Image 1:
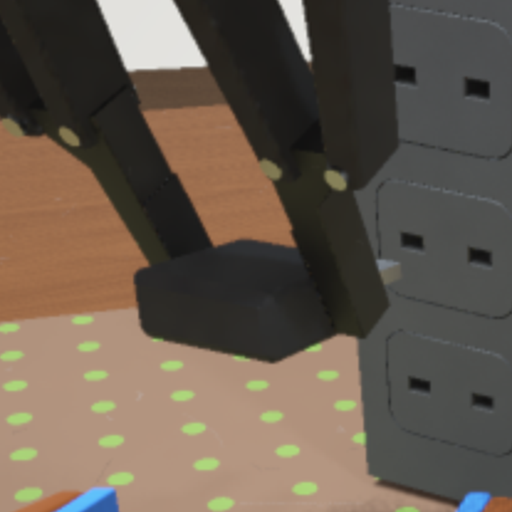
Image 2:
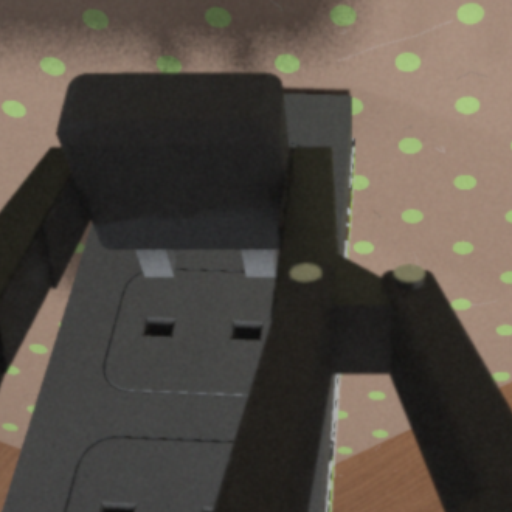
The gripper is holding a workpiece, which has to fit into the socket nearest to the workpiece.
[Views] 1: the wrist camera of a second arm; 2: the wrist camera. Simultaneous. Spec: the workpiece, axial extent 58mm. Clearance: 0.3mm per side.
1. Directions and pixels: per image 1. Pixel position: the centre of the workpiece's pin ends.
(355, 261)

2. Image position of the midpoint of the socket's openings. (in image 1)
(445, 250)

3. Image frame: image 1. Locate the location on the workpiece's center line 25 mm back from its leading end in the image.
(294, 283)

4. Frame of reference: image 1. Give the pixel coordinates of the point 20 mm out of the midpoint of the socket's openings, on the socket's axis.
(408, 272)

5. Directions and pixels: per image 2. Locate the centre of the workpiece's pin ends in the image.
(211, 270)

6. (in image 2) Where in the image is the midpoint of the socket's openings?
(202, 328)

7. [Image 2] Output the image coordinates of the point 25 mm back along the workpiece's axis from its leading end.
(195, 206)

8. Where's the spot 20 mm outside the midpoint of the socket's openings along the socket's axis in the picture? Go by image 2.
(192, 281)

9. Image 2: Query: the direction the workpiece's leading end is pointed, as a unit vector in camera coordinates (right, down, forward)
[0.00, 0.63, 0.78]

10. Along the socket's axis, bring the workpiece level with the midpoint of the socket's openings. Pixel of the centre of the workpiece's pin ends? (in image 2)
(226, 352)

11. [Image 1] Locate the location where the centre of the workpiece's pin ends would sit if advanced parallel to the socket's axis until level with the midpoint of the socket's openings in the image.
(423, 224)

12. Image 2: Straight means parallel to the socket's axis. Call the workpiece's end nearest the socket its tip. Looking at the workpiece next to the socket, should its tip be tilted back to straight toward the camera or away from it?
Its tip should be tilted back toward the camera.

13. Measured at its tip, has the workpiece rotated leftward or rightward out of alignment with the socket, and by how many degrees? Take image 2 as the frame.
Rightward, 2°

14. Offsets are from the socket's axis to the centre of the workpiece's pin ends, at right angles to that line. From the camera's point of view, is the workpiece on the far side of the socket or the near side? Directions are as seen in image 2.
The near side

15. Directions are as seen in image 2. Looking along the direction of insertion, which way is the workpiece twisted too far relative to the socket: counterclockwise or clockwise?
counterclockwise

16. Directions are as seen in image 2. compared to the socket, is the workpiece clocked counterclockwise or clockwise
counterclockwise
